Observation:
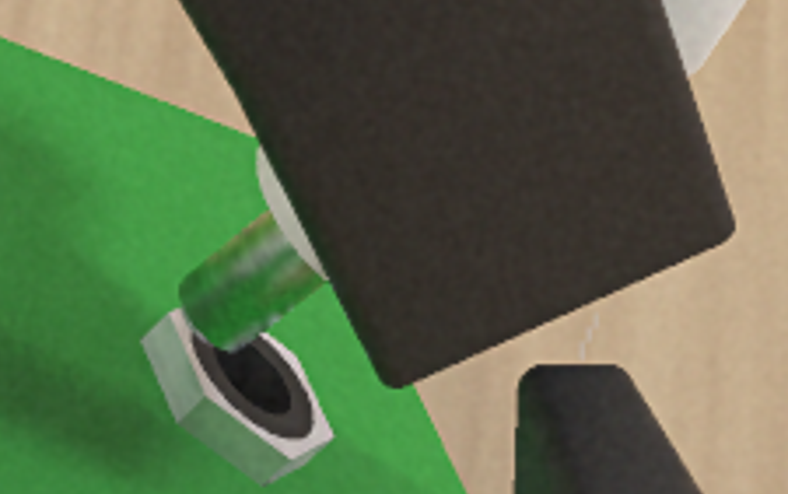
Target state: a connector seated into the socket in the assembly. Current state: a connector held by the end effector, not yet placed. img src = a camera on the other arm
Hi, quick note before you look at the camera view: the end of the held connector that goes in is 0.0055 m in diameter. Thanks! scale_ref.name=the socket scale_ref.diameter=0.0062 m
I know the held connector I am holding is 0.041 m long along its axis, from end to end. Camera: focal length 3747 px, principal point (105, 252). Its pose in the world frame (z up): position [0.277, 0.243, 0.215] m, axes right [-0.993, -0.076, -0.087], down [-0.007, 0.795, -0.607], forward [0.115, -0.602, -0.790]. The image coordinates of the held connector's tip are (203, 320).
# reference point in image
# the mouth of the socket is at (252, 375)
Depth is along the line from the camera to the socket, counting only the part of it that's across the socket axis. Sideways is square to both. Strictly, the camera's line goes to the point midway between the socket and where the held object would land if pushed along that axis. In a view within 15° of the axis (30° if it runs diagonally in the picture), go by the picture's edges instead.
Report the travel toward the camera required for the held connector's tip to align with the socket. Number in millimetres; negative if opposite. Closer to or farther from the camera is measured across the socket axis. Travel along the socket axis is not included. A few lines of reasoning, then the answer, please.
Tip at (203, 320), socket at (252, 375)
Gap along the axis ≈ 2.4 mm
Pushed straight in, it lands at (176, 346)
Its miss has a component of 34.3 px toward the camera
Scale that way ≈ 7.19 px/mm
Offset = 34.3 / 7.19 = 4.8 mm
=> -4.8

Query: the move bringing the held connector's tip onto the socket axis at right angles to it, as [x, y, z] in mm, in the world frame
[-4.2, -1.3, -4.8]

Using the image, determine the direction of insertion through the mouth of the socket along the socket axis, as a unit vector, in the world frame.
[0.68, 0.29, -0.67]

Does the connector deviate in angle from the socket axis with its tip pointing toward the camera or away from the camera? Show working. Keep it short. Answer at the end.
Tip at (203, 320)
10 mm back along its center line: (320, 227)
If it were straight, that would be at (315, 213)
The difference has a component of 4.8 px toward the camera
At about 6.74 px/mm, that's 4.8 / 6.74 = 0.7 mm
Its back end leans asin(0.7 / 10) = 4° that way, so its tip points away from the camera
=> away

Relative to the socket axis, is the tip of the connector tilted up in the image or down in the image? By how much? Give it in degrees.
up, 5°

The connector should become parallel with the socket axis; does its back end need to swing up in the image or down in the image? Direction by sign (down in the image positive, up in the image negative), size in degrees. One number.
-5

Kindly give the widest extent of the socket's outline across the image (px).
102 px

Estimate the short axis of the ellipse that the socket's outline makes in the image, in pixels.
44 px

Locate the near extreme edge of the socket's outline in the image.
(236, 391)

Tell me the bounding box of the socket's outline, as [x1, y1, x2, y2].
[213, 335, 290, 415]

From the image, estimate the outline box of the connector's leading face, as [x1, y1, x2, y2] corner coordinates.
[179, 293, 226, 347]

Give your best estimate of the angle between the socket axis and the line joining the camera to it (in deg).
65°

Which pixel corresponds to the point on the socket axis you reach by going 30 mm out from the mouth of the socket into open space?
(595, 51)

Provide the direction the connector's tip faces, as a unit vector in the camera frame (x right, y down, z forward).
[-0.67, 0.55, 0.50]

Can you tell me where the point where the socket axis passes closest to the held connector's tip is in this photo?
(278, 350)
